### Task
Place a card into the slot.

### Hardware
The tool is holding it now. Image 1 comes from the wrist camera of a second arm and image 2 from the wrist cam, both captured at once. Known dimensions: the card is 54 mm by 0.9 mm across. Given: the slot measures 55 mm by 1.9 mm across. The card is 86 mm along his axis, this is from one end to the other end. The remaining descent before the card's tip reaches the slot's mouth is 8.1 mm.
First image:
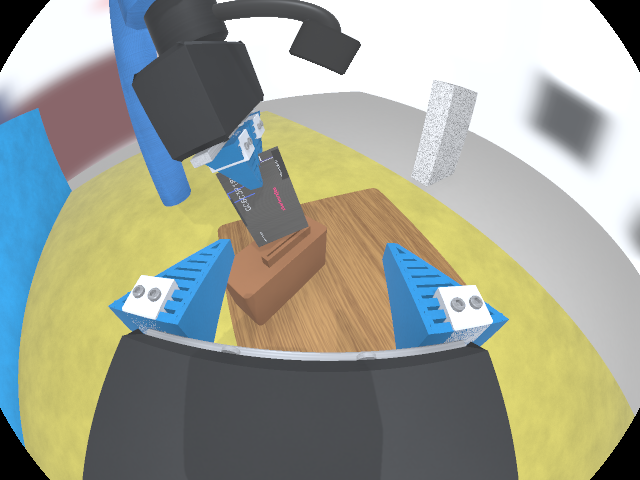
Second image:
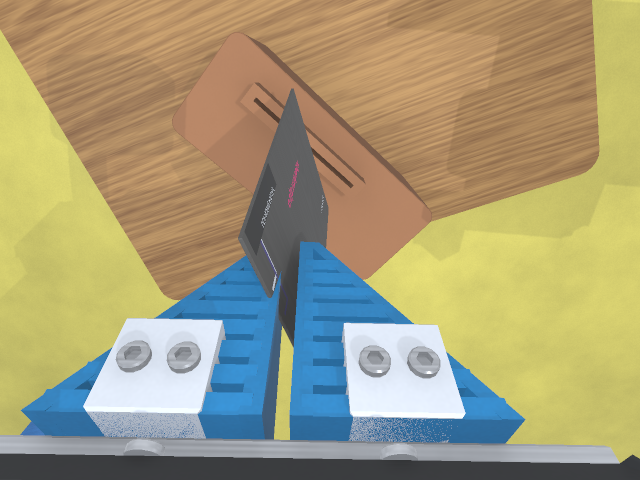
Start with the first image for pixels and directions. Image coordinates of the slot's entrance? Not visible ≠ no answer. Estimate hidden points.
(286, 240)
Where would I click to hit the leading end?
(283, 236)
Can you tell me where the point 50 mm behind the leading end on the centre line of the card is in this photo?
(262, 195)
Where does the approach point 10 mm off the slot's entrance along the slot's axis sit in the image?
(286, 233)
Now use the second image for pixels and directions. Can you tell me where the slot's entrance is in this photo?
(305, 145)
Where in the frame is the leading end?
(311, 154)
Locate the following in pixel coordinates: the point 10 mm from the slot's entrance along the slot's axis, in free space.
(304, 149)
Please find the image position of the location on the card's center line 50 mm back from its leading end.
(300, 230)
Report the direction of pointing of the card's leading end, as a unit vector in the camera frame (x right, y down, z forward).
[0.07, -0.64, 0.77]
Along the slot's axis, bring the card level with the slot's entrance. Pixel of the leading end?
(312, 150)
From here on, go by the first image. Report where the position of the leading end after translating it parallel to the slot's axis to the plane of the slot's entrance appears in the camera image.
(284, 242)
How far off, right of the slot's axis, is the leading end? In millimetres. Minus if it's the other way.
-3
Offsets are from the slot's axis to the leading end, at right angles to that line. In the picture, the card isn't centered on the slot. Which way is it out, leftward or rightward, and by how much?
Leftward, 3 mm
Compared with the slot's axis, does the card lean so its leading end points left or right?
right
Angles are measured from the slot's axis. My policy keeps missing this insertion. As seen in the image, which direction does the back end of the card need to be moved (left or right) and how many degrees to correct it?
Right, 15 degrees
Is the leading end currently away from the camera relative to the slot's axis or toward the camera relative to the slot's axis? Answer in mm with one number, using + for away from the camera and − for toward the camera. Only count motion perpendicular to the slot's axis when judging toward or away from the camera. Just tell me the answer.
-2
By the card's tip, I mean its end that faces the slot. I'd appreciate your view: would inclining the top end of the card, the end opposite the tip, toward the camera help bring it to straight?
Yes
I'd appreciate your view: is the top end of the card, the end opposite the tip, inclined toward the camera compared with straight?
No
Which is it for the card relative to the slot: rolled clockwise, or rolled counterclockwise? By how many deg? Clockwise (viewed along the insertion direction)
clockwise, 34°
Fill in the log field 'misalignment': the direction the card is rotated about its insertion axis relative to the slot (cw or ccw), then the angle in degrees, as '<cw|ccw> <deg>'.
cw 34
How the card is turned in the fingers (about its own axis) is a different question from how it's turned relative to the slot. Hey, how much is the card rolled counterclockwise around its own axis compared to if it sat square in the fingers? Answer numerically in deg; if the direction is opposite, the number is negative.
17
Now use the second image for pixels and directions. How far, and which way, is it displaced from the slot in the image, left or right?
3 mm right
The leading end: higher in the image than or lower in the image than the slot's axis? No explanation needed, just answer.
lower
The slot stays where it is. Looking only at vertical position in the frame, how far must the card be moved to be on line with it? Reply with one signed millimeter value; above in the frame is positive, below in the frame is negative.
+2 mm
